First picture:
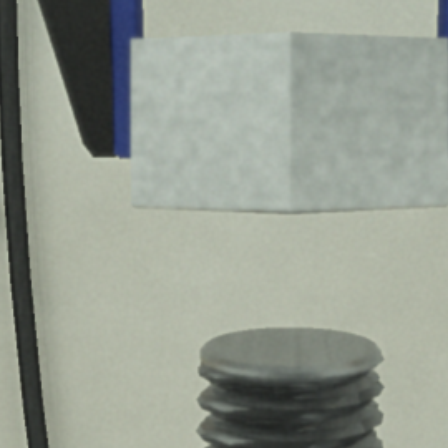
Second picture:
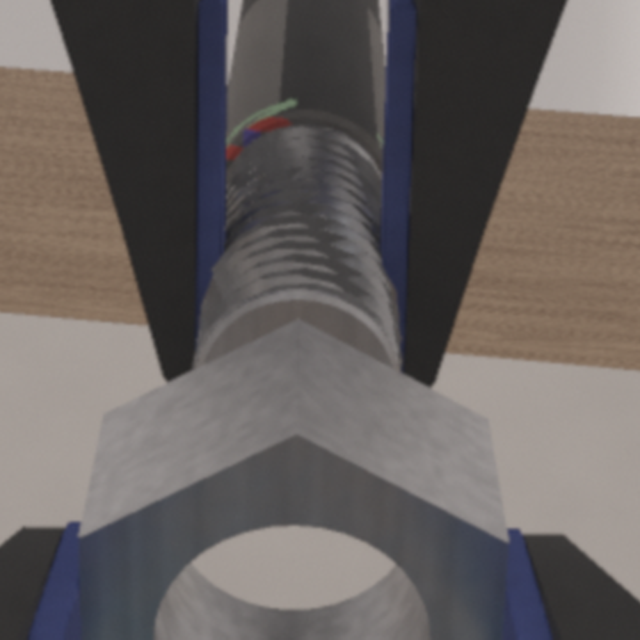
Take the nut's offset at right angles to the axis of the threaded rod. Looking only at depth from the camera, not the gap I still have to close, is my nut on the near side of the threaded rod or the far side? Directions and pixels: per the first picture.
It's on the far side.

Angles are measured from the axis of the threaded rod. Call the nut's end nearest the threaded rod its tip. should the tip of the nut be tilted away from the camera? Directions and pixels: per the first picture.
yes

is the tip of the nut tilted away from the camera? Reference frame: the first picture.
no
